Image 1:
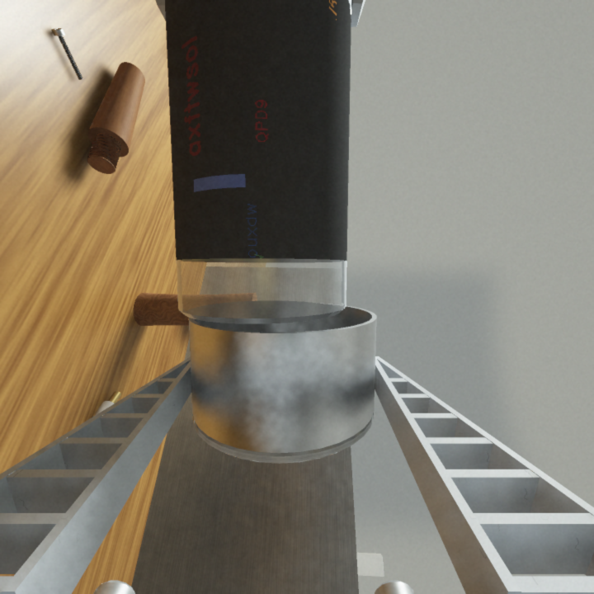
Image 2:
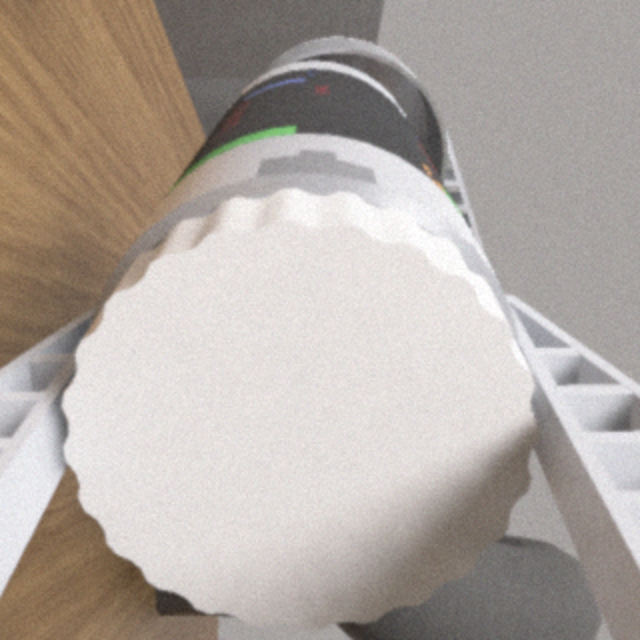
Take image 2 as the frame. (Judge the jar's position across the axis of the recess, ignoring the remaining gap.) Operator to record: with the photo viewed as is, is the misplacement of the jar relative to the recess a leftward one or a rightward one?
Leftward
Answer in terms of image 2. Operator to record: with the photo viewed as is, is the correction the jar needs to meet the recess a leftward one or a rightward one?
Rightward
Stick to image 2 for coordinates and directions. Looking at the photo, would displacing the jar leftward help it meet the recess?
No
